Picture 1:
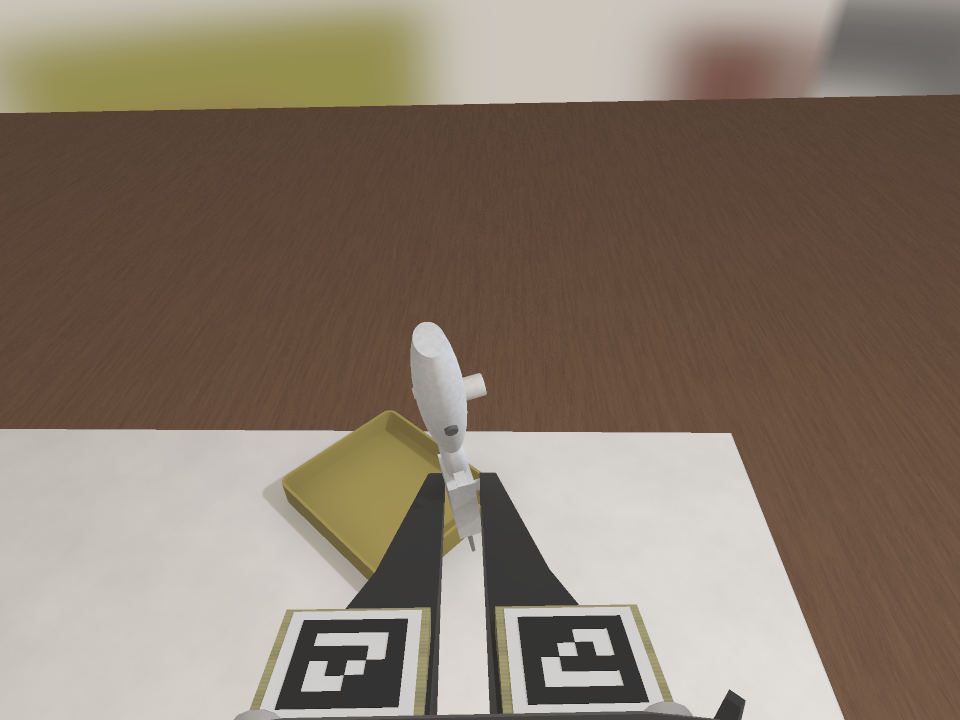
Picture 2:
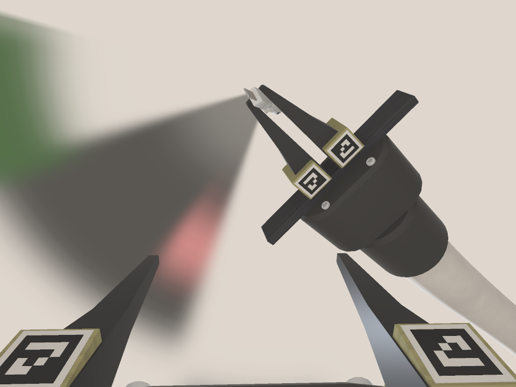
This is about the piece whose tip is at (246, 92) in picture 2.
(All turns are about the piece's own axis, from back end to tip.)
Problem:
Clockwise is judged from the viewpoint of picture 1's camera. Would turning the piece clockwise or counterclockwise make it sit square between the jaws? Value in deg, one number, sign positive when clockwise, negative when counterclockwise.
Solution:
16
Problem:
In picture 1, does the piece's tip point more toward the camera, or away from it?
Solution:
Away
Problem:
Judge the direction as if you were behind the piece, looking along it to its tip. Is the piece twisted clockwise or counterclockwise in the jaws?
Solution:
Counterclockwise
